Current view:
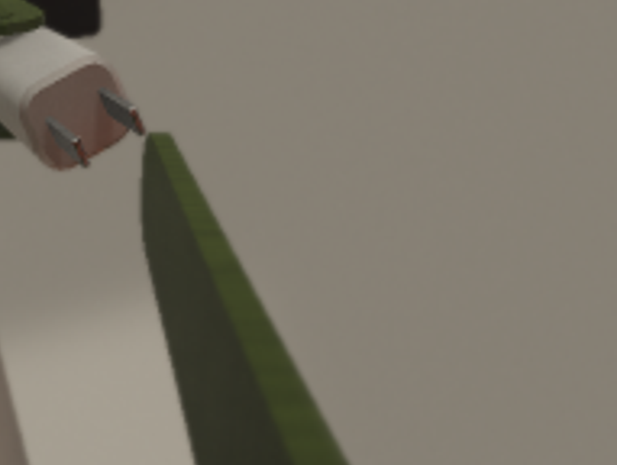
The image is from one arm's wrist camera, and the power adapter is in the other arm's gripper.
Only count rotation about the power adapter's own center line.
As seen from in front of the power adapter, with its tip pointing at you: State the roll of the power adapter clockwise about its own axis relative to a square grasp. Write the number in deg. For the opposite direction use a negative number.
-19
